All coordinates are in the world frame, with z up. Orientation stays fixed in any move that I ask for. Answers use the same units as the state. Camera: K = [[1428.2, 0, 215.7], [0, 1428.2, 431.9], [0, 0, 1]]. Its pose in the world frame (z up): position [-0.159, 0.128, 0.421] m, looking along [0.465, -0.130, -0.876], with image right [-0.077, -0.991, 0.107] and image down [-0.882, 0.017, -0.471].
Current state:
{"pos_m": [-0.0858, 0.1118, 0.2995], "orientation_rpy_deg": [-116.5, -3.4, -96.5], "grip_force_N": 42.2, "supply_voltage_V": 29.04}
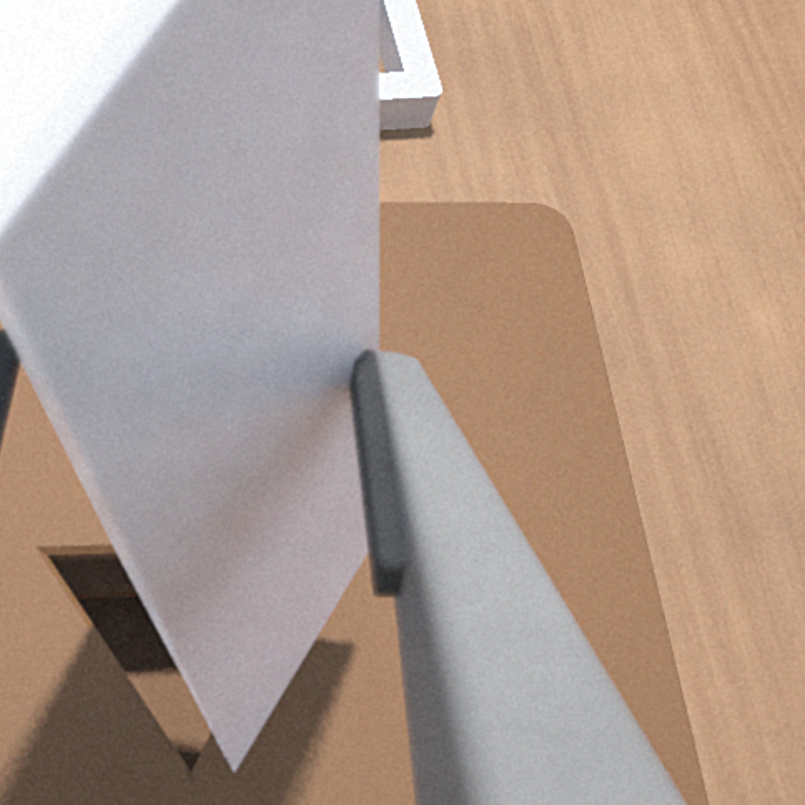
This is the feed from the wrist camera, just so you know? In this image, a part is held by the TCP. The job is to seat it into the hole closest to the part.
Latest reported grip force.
42.2 N

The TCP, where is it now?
[-0.0858, 0.1118, 0.2995]

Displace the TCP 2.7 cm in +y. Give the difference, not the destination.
[0.0000, 0.0270, 0.0000]
